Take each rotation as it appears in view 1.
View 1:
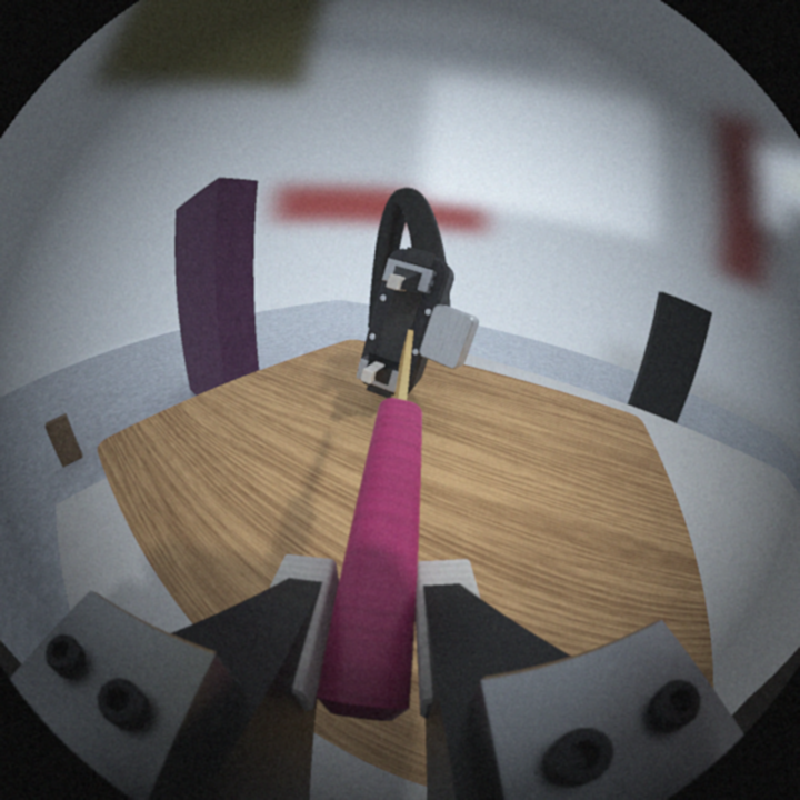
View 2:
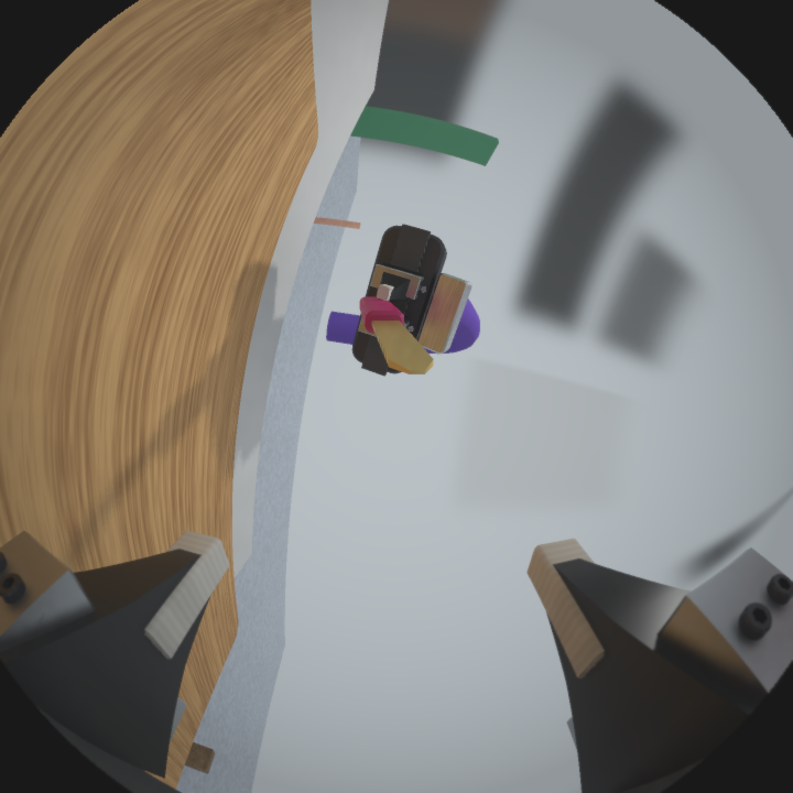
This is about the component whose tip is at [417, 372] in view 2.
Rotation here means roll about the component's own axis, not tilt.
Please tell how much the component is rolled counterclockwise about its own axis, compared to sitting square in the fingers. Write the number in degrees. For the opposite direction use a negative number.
-13.6

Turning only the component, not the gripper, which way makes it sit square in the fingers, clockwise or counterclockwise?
counterclockwise
